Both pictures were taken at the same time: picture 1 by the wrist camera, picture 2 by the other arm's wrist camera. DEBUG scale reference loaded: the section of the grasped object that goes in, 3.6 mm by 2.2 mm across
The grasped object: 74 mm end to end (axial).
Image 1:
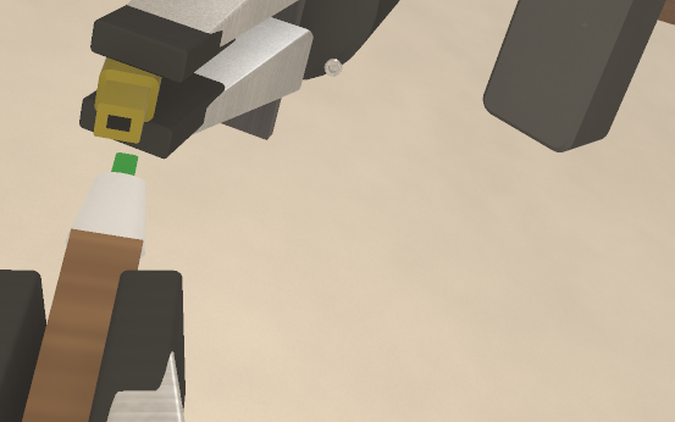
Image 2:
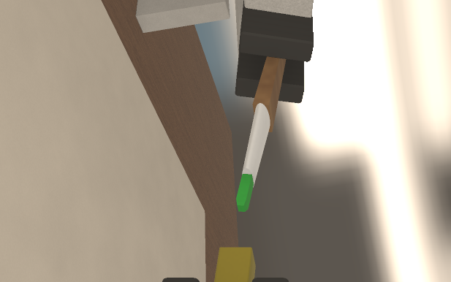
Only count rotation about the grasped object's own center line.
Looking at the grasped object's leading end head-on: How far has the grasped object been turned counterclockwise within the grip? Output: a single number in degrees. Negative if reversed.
11
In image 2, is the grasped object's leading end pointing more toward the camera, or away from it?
Toward
